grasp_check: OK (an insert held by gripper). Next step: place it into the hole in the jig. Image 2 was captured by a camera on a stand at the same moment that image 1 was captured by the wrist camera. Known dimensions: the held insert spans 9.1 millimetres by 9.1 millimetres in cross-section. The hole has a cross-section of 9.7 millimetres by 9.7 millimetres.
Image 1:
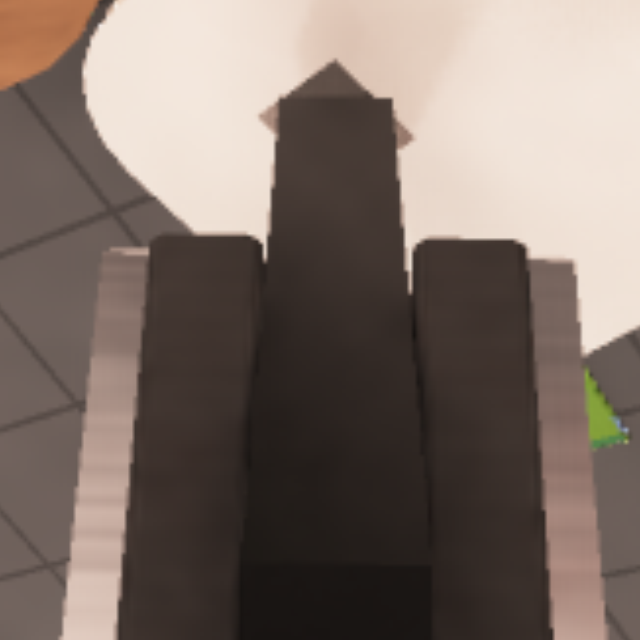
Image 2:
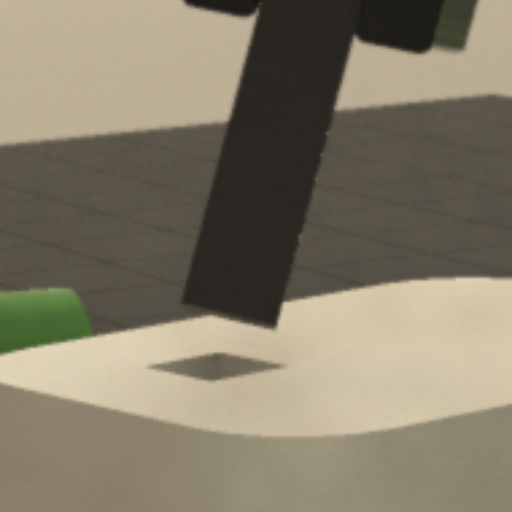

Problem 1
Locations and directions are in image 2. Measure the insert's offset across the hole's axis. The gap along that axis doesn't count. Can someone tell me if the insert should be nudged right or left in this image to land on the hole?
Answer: It should be nudged left.
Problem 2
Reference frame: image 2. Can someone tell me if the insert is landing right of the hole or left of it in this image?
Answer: It's landing right of it.
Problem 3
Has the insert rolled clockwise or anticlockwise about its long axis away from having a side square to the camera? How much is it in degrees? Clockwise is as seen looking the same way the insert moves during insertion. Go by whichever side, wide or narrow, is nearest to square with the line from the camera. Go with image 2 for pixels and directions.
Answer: 1° clockwise
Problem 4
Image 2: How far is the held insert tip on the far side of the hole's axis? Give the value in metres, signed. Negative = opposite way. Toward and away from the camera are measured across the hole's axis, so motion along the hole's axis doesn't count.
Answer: 0.001
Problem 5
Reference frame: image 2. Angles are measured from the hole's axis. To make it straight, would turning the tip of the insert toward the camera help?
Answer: No
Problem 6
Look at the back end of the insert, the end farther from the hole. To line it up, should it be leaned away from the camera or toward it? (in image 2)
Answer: Toward it
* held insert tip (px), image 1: (335, 149)
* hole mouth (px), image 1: (335, 127)
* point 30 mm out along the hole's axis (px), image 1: (233, 368)
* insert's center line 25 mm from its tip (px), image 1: (335, 285)
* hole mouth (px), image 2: (215, 366)
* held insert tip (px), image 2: (228, 316)
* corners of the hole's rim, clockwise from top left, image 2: (142, 366), (219, 352), (289, 366), (211, 381)
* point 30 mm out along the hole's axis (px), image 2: (216, 51)
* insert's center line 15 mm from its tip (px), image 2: (269, 163)
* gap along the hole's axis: 0.005 m
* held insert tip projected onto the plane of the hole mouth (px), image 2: (228, 364)
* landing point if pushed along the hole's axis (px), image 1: (349, 117)
